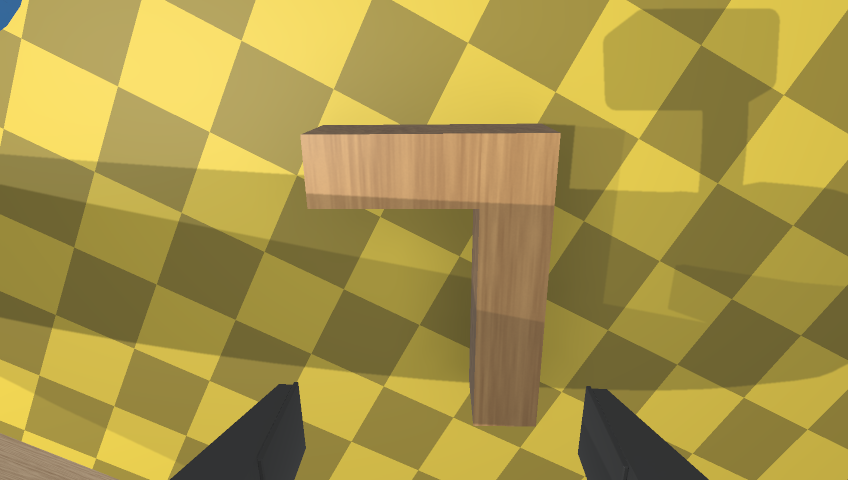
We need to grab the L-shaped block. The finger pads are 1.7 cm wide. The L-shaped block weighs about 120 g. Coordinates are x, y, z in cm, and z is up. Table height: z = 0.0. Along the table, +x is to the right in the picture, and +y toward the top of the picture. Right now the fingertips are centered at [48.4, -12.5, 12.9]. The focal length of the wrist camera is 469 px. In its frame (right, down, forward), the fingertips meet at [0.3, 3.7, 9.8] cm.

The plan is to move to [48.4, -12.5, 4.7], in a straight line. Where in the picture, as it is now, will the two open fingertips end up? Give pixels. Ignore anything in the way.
[363, 265] and [519, 266]

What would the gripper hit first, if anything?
Nothing
